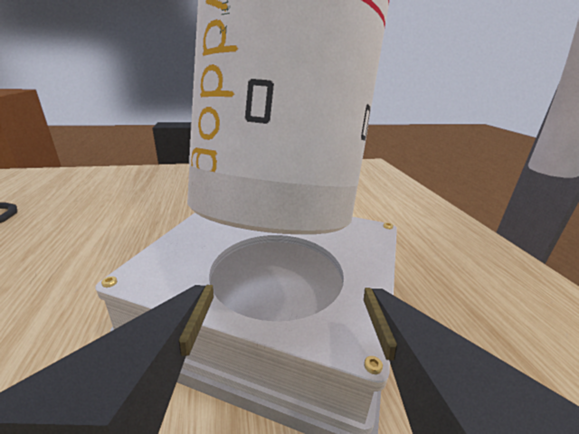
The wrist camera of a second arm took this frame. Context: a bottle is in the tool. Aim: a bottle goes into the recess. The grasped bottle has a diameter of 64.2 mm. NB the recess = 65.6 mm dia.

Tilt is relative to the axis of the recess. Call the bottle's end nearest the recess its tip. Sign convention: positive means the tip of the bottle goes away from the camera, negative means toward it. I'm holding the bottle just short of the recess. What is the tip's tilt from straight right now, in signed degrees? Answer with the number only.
-16
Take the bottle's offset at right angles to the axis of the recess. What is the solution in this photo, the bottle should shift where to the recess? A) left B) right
B
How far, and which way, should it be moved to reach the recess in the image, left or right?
3.4 mm right
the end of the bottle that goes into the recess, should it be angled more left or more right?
right
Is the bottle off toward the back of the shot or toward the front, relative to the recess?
Toward the front
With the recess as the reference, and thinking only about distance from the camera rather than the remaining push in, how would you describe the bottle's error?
Closer to the camera than the target
